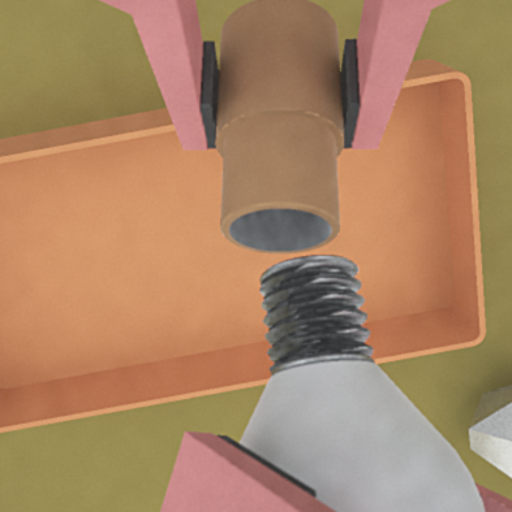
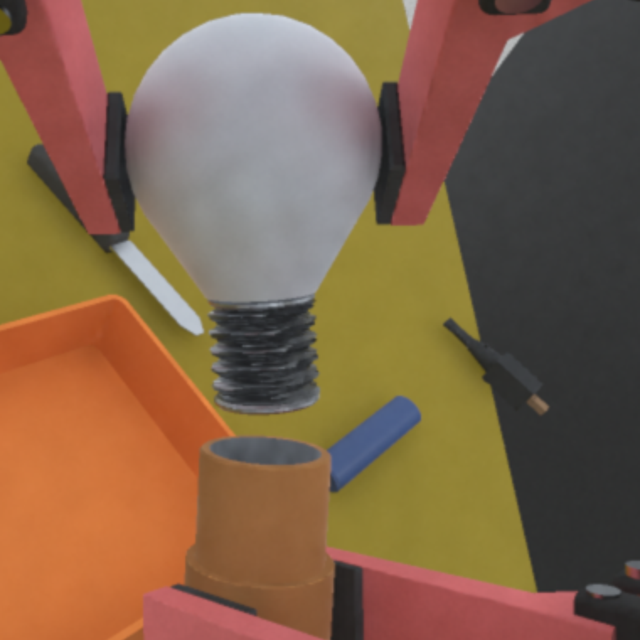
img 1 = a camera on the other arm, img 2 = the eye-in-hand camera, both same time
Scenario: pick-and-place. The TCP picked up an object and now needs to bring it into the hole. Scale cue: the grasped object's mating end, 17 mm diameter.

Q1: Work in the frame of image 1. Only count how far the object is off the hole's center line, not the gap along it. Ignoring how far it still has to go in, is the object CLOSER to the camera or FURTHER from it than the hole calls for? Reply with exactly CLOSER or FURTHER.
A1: CLOSER

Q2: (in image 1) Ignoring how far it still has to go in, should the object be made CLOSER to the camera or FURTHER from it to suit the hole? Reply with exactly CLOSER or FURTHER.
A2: FURTHER

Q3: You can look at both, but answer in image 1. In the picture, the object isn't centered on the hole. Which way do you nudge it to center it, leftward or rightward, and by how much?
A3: Leftward, 4.7 mm

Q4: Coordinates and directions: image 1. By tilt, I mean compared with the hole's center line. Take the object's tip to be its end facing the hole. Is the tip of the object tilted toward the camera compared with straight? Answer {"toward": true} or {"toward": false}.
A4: {"toward": true}

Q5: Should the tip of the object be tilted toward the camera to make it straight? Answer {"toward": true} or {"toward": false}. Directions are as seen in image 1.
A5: {"toward": false}

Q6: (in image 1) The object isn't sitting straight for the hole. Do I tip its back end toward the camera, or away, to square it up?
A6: Toward

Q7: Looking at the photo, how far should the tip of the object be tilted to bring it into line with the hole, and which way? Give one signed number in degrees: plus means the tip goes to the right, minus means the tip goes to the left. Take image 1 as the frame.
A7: 7.0°

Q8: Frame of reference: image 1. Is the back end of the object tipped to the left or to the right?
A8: right
